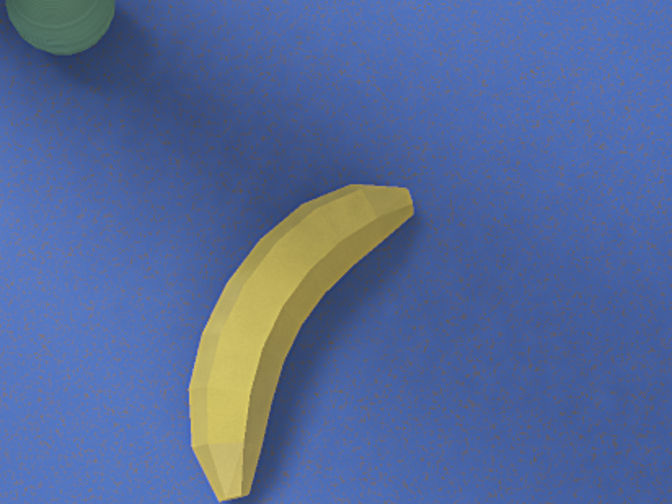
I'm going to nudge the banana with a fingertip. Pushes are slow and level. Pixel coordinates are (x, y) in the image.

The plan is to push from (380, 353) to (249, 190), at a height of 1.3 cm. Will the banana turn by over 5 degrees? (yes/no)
yes
